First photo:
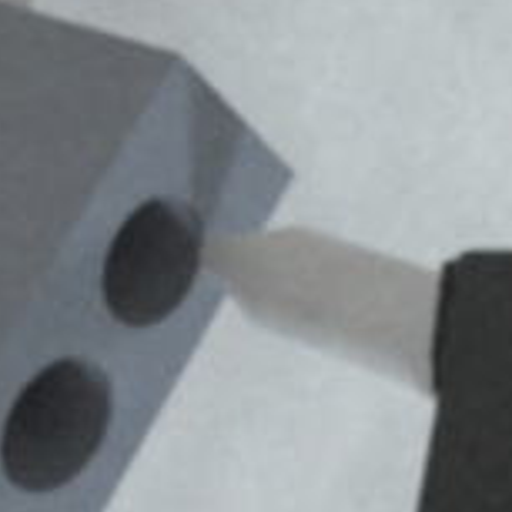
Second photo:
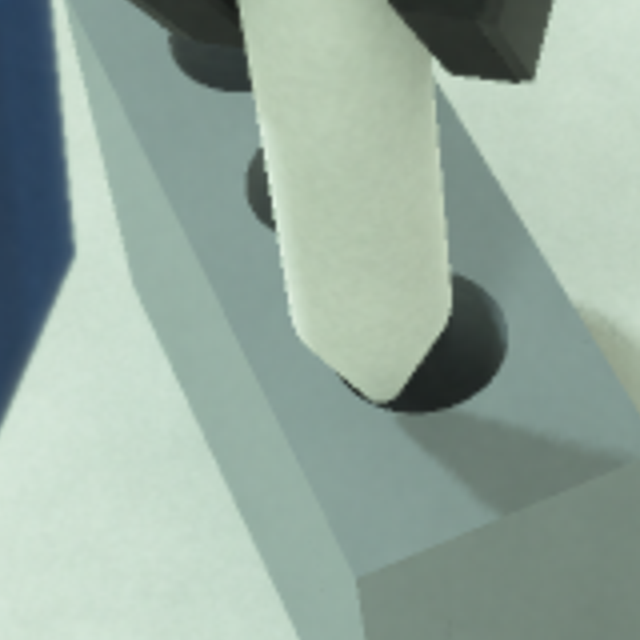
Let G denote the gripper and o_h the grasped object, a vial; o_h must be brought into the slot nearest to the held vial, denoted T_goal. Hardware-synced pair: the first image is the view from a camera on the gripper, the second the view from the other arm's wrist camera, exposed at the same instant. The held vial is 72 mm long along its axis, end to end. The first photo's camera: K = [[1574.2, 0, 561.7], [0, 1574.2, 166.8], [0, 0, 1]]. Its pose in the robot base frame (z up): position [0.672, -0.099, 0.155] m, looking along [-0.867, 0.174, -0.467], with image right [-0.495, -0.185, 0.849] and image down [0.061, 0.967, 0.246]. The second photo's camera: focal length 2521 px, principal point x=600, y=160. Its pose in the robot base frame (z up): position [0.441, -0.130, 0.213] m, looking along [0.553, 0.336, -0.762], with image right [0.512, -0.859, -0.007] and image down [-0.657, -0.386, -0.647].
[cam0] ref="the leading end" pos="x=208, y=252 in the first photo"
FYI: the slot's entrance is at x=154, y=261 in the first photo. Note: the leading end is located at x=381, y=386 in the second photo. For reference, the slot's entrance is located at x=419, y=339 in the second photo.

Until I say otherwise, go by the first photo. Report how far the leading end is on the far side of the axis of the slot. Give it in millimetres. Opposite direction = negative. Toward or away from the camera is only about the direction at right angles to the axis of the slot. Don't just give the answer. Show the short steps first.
The first photo: leading end at x=208, y=252, slot at x=154, y=261
The second photo: leading end at x=381, y=386, slot at x=419, y=339
Let g be the gap along the axis, d the offset away from the first photo's camera, and s the offset downward in the first photo
s ≈ -3.0 mm
In the first photo it looks 5.2 mm out along the axis: 0.76 g + 0.65 d + 0.01 s = 5.2
In the second photo it looks -3.6 mm out along the axis: 0.59 g - 0.42 d + 0.69 s = -3.6
Solving: g = 1.7 mm, d = 6.0 mm
=> +6.0
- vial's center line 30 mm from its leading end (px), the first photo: x=420, y=329
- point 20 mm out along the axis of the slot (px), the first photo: x=292, y=313
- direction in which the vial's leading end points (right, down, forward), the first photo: [-0.85, -0.25, 0.47]
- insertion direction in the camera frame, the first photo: [-0.85, -0.25, 0.47]
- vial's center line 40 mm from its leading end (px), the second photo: x=341, y=64
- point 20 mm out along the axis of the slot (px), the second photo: x=403, y=191
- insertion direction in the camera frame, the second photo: [0.01, 0.65, 0.76]
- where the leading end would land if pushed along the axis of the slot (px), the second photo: x=383, y=398
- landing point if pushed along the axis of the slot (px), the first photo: x=197, y=248

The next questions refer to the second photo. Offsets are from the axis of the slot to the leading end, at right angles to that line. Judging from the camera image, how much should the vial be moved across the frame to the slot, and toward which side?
3.6 mm toward the right

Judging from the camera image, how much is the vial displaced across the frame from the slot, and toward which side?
3.6 mm toward the left
